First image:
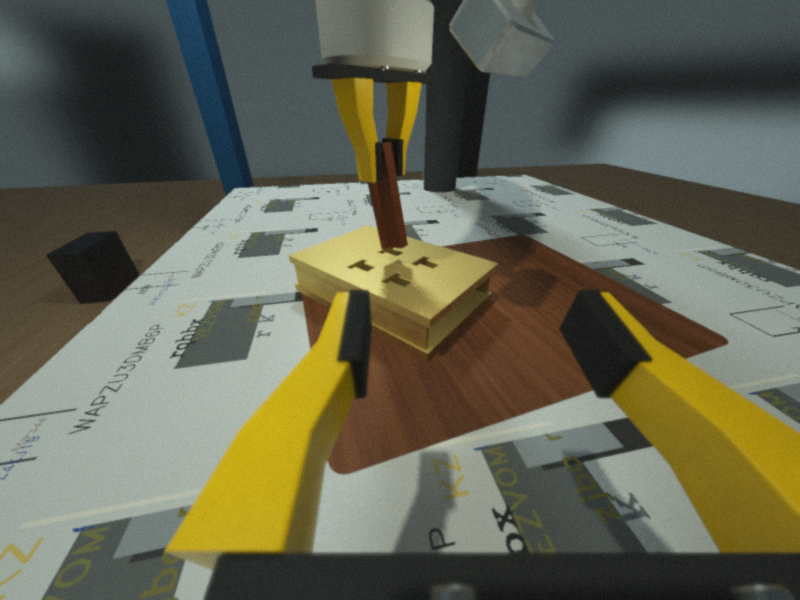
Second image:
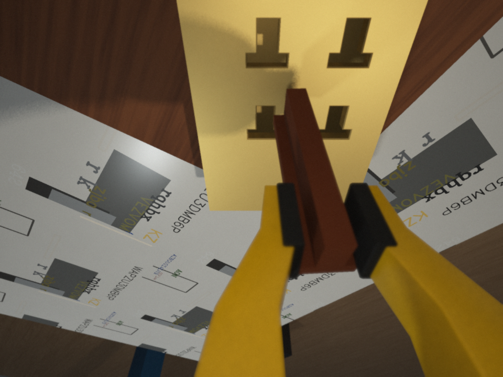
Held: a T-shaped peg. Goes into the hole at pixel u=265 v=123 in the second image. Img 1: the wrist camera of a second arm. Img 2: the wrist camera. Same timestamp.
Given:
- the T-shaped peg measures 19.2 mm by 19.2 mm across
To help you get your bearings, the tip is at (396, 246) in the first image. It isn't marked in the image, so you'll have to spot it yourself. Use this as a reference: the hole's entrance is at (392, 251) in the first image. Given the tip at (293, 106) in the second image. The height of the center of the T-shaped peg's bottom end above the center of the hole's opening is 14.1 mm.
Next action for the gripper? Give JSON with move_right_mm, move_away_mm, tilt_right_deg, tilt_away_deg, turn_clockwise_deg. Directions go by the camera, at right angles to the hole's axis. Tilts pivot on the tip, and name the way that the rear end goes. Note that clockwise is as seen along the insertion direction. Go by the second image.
{"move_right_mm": -16.1, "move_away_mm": 13.0, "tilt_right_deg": -1, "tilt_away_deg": -11, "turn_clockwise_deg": 0}
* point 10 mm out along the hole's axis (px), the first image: (392, 241)
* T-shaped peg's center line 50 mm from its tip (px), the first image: (385, 186)
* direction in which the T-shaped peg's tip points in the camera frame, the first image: [0.18, 0.86, 0.48]
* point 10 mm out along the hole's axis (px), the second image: (265, 131)
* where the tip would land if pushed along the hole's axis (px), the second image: (290, 95)
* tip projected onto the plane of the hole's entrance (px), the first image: (396, 260)
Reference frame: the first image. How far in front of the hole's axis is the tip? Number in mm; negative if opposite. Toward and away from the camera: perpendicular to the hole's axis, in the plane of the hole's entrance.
20
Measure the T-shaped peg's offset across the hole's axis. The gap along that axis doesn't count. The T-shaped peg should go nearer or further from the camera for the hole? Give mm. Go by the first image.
Further, 20 mm.
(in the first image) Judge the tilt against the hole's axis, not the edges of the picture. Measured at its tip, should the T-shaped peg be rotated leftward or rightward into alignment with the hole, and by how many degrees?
Leftward, 10°
